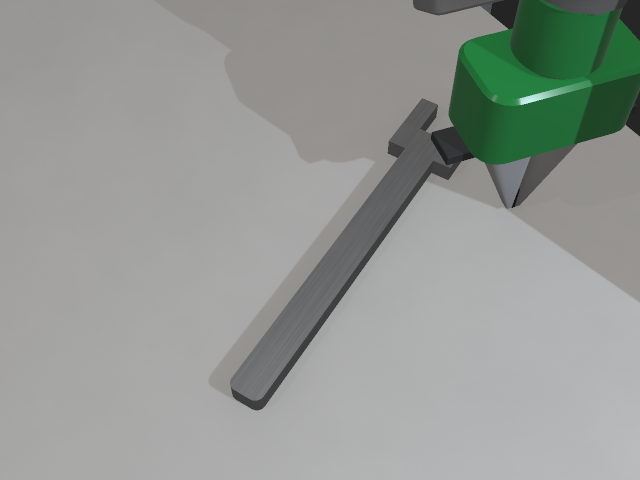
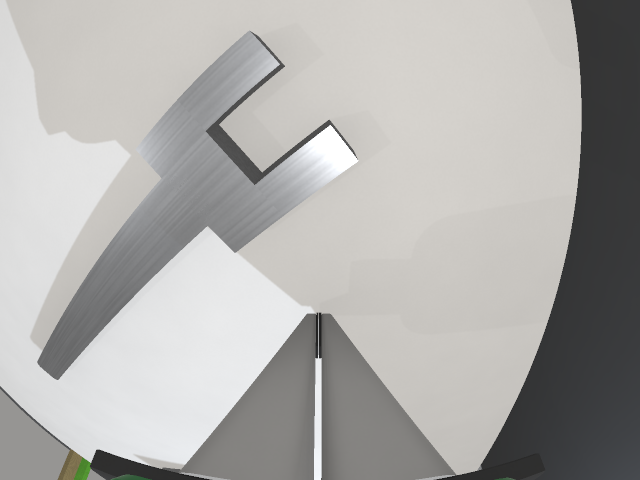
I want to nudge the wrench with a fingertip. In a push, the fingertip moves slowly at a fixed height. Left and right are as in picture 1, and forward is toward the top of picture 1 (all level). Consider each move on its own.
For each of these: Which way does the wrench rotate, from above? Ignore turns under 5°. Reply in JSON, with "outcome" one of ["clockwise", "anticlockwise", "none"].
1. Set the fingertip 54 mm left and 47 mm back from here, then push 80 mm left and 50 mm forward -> {"outcome": "clockwise"}
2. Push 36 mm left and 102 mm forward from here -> {"outcome": "anticlockwise"}
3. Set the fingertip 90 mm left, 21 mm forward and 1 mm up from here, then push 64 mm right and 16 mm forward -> {"outcome": "clockwise"}
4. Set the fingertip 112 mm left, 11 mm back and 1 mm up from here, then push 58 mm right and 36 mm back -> {"outcome": "anticlockwise"}
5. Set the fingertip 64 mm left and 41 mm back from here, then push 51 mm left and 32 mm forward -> {"outcome": "clockwise"}
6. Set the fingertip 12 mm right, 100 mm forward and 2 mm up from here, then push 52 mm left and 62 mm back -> {"outcome": "none"}
